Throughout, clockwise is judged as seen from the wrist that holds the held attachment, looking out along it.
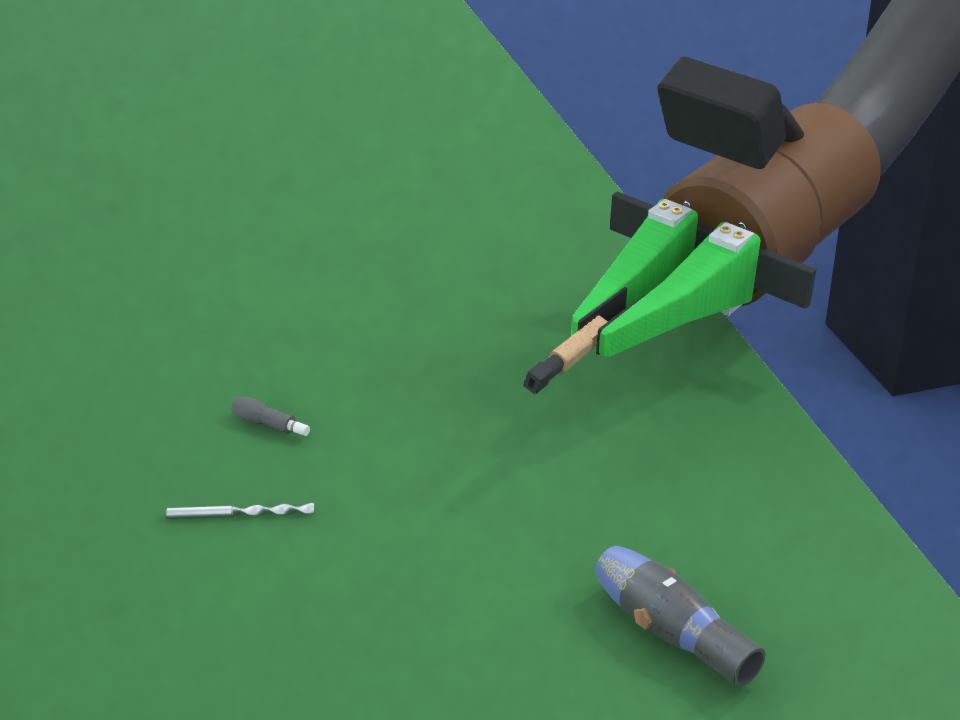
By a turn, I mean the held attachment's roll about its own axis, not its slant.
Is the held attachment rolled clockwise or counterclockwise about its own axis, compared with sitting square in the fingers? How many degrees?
15.1 deg counterclockwise
